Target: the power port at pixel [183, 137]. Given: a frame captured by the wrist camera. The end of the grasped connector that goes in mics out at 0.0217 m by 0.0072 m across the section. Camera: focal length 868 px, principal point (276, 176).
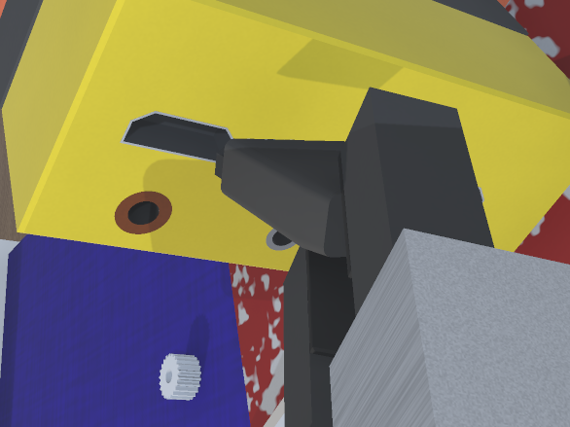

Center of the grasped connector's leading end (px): (266, 156)
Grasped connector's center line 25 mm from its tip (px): (327, 188)
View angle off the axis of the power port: 40 deg
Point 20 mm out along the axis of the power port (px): (207, 204)
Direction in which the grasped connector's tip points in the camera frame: [-0.42, -0.24, 0.87]
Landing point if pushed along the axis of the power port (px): (255, 132)
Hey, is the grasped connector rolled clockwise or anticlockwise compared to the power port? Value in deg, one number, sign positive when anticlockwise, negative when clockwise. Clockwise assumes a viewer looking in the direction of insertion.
+12
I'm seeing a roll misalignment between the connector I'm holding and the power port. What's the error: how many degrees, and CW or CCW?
12° CCW
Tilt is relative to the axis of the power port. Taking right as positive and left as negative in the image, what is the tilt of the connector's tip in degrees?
-15°
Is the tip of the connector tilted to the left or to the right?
The tip is tilted to the left.
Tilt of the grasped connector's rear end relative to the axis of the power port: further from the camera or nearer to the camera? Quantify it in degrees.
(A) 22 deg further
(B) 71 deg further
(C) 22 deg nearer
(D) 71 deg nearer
C
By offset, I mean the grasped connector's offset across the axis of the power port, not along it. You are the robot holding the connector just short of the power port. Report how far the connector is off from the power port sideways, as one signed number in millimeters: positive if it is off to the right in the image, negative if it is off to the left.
+14 mm
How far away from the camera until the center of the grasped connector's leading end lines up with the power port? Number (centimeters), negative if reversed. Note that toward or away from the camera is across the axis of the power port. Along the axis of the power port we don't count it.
-0.6
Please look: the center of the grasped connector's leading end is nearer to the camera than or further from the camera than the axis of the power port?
Further
